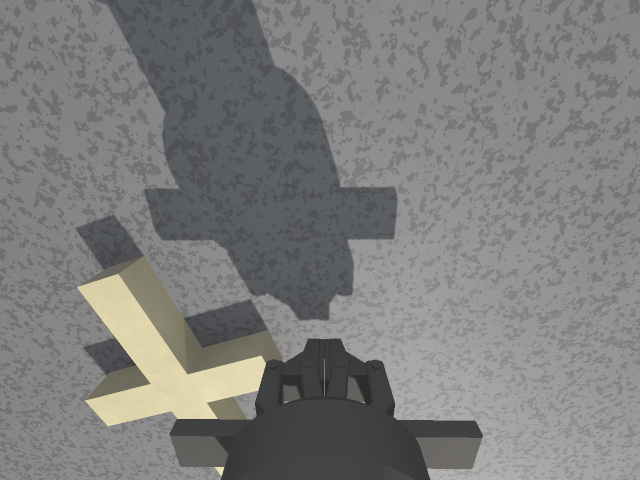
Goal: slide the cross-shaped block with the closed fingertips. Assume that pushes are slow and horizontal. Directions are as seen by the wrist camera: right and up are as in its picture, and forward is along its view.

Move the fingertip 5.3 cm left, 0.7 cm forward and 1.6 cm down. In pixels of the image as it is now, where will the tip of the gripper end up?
[227, 374]

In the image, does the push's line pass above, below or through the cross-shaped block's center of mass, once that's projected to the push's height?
Through it

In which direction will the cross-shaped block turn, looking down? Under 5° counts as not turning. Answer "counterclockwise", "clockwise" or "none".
none

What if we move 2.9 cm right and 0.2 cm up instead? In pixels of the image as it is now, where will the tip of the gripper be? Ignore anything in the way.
[380, 346]
